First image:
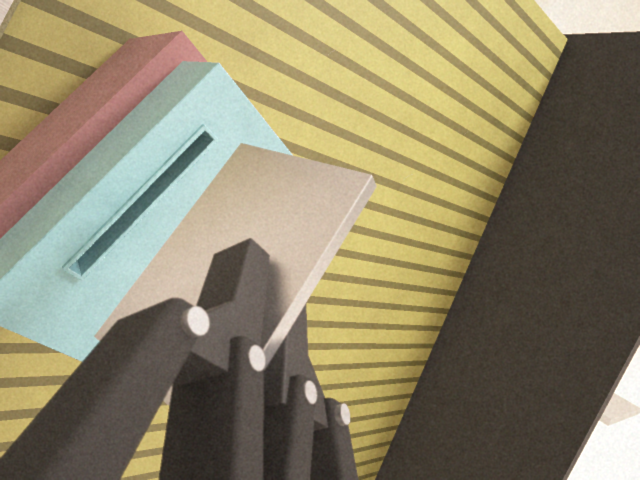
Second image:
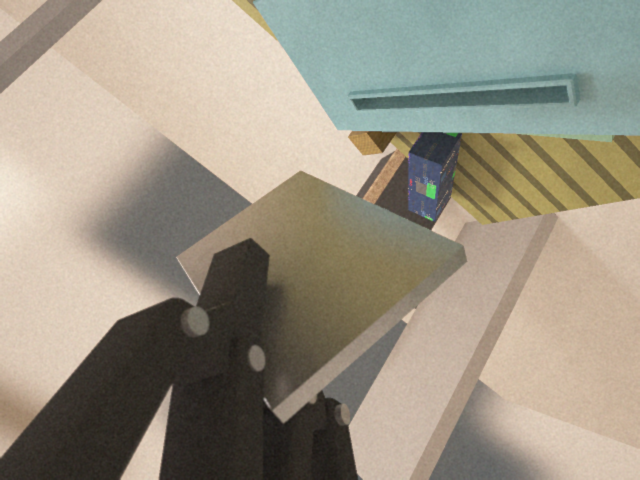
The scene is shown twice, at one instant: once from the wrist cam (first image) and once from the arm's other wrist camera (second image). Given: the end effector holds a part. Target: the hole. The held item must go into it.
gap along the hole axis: 40 mm
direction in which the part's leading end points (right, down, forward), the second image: [0.77, -0.59, 0.24]
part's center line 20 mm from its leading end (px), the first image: [221, 257]

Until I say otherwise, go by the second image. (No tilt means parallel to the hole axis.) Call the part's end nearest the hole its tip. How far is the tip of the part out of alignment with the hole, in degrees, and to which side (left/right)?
18 degrees, right
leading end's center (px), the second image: [365, 204]
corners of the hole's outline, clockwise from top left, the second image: [350, 99], [565, 86], [568, 103], [357, 110]
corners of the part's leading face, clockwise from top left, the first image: [240, 142], [248, 152], [107, 341], [93, 335]
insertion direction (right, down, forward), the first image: [-0.55, -0.34, 0.76]
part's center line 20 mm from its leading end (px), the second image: [307, 248]

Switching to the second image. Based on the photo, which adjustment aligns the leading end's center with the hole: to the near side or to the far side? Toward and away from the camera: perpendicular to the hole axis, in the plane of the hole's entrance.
near side

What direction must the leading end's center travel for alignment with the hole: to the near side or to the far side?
near side
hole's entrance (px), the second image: [438, 101]
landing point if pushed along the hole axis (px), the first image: [147, 198]
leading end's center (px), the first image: [178, 235]

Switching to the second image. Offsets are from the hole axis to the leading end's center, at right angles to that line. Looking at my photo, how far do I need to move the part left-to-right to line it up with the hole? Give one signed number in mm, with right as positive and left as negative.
+1 mm

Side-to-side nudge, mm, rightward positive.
1 mm
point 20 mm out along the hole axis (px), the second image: [405, 151]
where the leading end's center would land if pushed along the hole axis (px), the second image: [434, 101]
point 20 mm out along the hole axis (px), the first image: [158, 218]
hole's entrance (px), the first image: [144, 201]

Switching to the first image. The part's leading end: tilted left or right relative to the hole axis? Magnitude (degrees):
17° left

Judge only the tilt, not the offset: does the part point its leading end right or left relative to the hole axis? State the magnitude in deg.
17° left
